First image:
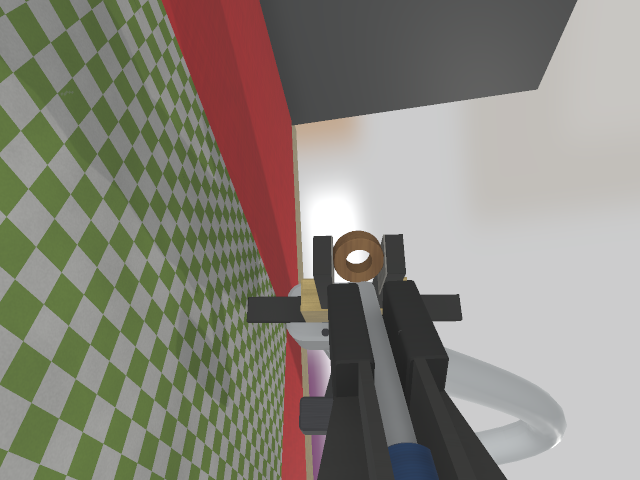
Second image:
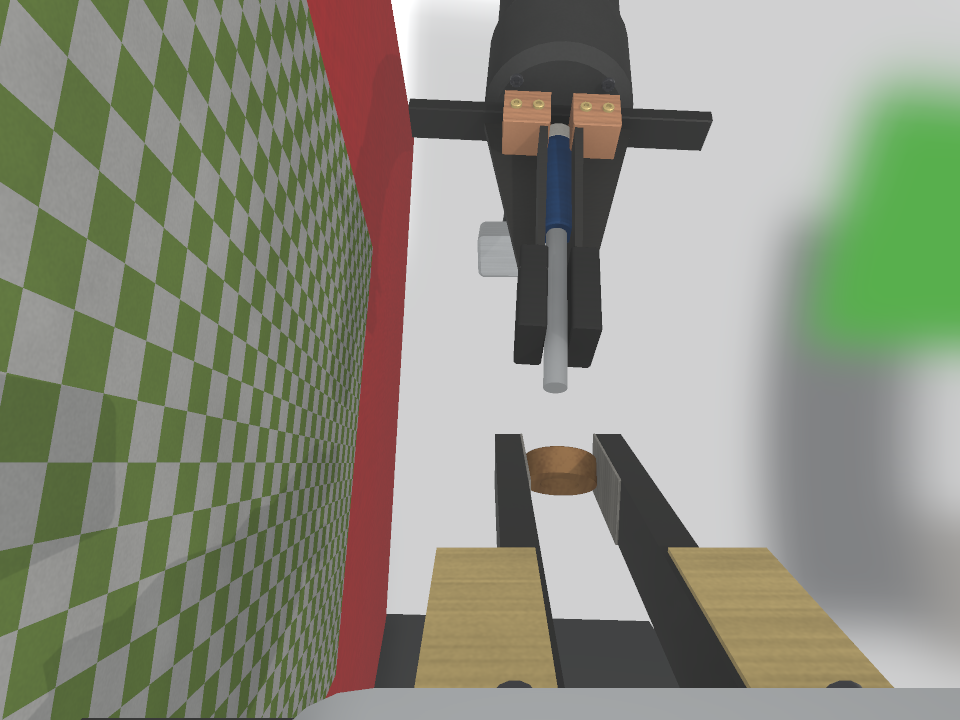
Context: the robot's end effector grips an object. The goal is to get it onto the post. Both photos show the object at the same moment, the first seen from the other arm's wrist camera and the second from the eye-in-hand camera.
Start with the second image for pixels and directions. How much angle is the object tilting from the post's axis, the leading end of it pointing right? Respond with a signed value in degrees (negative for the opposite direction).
0.0
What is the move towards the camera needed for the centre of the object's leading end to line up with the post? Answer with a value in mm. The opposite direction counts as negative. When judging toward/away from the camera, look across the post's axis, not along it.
-2.0
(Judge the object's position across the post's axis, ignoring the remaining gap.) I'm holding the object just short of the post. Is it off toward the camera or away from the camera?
It's off toward the camera.
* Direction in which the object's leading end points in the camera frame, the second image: [0.07, -0.87, 0.49]
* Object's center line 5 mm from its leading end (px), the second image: (559, 476)
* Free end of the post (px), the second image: (555, 387)
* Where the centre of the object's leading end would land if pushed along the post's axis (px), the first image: (367, 295)
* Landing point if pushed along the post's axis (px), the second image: (559, 384)
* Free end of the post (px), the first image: (363, 290)
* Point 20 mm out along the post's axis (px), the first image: (357, 260)
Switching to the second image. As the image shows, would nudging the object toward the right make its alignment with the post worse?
Yes
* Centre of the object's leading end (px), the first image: (359, 261)
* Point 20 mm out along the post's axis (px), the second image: (554, 451)
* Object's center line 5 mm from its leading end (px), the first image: (357, 255)
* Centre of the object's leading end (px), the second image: (559, 458)
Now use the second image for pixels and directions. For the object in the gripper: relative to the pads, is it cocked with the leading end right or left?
Right
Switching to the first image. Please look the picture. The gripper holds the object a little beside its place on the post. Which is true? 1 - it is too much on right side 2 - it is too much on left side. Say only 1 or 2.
1
